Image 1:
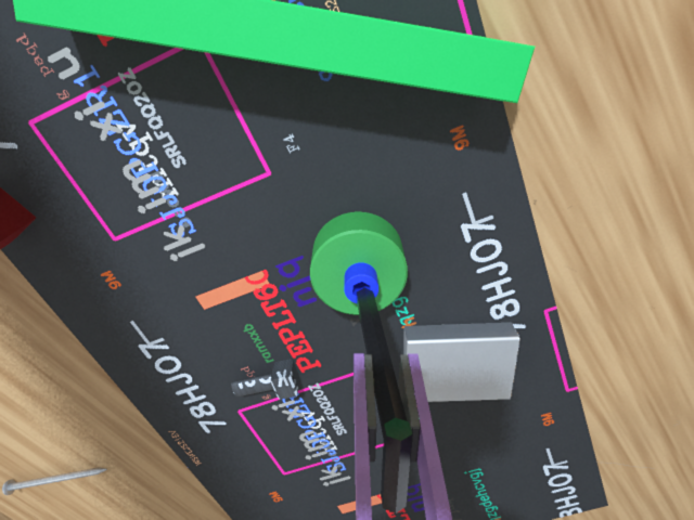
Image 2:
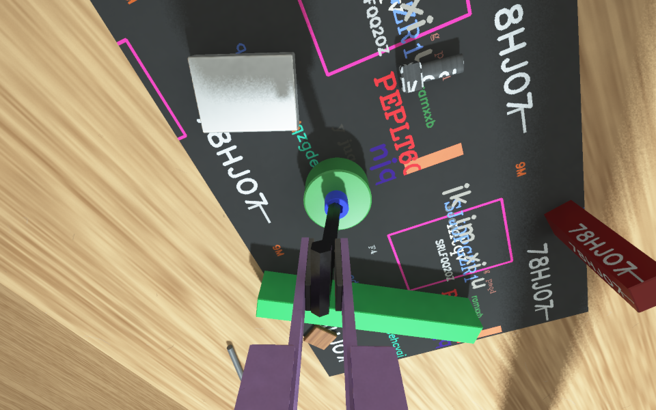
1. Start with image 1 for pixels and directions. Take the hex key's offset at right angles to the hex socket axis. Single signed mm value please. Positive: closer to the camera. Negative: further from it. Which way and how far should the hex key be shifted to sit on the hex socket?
1.7
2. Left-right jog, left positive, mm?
1.1 mm
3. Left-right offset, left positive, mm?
-1.1 mm
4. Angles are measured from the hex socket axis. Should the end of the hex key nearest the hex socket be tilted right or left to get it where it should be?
right
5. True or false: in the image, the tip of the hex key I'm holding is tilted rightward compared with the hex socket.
False
